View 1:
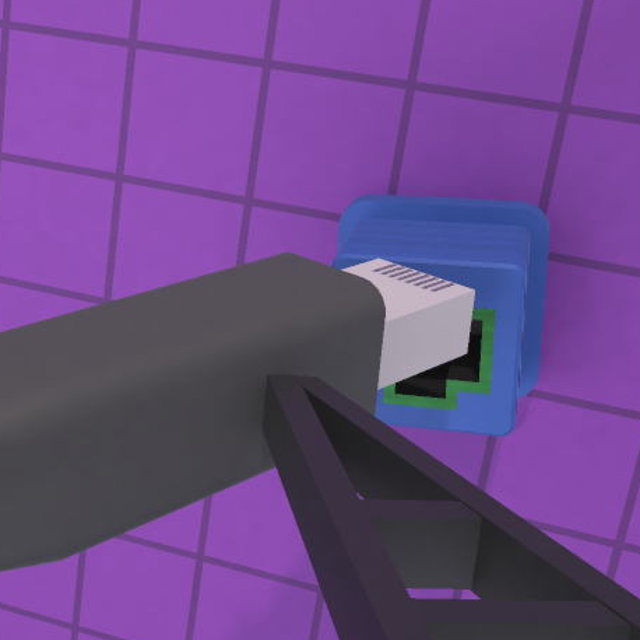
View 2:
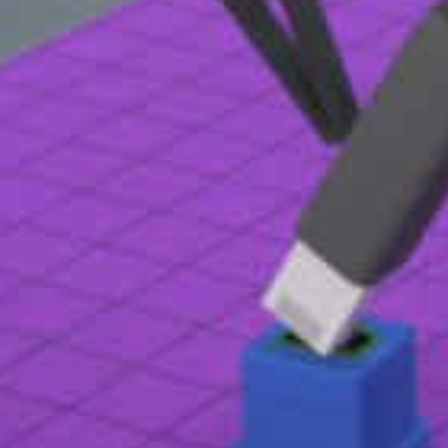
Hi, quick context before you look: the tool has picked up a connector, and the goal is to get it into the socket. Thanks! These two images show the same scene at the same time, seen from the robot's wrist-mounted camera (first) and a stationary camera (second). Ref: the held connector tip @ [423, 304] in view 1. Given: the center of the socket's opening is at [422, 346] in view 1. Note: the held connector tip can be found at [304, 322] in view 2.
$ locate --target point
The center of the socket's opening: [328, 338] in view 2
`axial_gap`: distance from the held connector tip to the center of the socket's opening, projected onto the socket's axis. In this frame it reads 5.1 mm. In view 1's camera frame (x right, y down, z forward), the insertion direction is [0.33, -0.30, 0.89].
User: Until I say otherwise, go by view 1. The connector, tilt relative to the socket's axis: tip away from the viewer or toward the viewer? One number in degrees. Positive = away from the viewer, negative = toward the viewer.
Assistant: -8

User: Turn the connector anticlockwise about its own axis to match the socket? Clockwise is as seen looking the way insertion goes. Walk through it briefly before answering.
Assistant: Across its tip, its midline runs from [418, 344] to [428, 262]
Matched to the socket, that would run from [421, 345] to [425, 261]
So it's rolled about 4° clockwise
Answer: yes

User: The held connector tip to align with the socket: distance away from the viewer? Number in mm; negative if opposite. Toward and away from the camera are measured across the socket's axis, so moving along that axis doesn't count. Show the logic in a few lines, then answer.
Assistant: View 1: tip at [423, 304], socket at [422, 346]
View 2: tip at [304, 322], socket at [328, 338]
Let g be the gap along the axis, d the offset away from view 1's camera, and s the offset to the right in view 1
s ≈ -1.3 mm
In view 1 it looks -4.0 mm out along the axis: 0.35 g + 0.94 d + 0.01 s = -4.0
In view 2 it looks 2.3 mm out along the axis: 0.9 g + 0.31 d + 0.29 s = 2.3
Solving: g = 5.1 mm, d = -6.1 mm
Answer: 6.1
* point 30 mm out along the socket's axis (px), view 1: [382, 466]
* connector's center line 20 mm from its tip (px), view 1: [288, 351]
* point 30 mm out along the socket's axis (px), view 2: [322, 142]
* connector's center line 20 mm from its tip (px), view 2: [365, 220]
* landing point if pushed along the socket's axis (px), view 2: [305, 355]
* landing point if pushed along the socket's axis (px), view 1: [428, 289]
